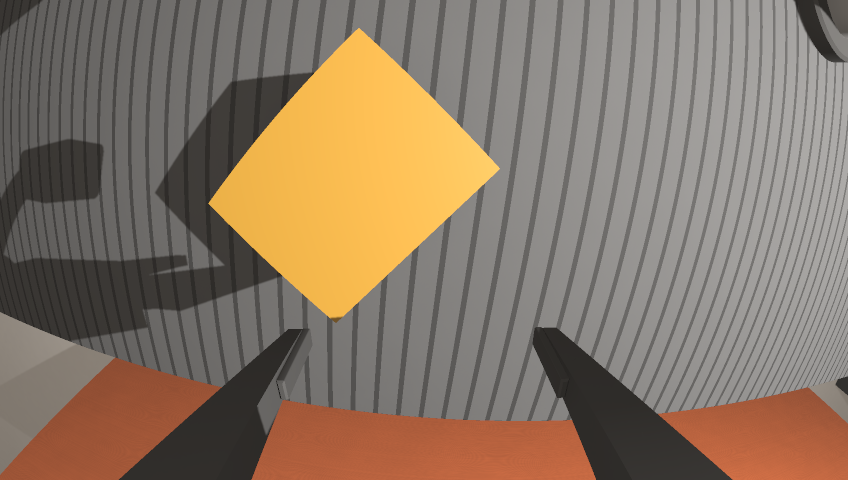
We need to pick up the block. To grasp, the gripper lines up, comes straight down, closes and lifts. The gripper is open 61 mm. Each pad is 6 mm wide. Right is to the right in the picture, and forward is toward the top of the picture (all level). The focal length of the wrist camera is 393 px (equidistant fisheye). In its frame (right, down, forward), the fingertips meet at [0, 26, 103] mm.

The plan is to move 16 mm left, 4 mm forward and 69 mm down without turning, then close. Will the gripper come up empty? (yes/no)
yes
